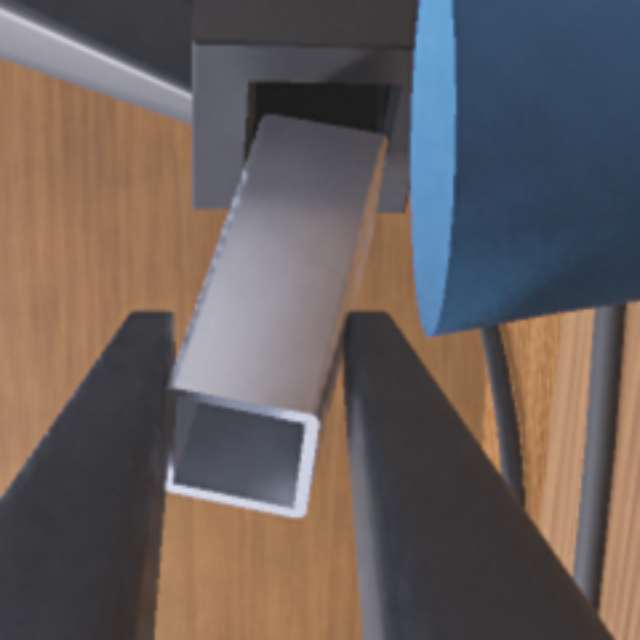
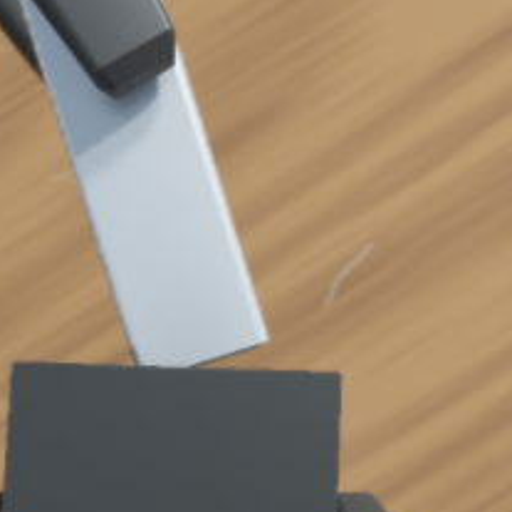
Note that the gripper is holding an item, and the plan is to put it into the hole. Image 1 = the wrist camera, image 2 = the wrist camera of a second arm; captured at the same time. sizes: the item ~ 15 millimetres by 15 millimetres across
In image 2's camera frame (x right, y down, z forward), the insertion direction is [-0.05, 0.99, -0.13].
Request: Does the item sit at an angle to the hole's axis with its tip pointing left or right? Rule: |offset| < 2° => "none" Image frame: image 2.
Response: Right

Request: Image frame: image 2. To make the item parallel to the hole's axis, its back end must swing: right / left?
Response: Right

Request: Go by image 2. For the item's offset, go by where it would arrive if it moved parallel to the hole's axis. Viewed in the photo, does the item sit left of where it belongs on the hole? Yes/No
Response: No

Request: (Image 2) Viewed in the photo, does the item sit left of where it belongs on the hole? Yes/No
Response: No

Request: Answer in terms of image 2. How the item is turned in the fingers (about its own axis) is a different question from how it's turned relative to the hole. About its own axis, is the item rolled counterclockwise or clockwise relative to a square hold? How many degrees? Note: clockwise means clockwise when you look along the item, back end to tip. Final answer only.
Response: 4° clockwise

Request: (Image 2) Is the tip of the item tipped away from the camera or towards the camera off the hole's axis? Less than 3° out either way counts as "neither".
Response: Away

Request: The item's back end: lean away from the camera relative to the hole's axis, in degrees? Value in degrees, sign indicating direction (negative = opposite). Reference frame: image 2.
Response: -12
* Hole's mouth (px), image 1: [319, 127]
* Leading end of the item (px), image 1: [318, 175]
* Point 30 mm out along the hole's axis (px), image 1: [324, 353]
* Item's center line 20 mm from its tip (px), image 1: [287, 281]
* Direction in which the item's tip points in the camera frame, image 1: [0.20, -0.66, 0.72]
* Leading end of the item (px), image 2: [205, 362]
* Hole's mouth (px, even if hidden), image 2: [167, 396]
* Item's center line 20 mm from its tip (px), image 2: [152, 194]
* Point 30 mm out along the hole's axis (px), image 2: [180, 145]
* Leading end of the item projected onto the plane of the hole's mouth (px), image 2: [203, 397]
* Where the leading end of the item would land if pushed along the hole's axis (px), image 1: [318, 147]
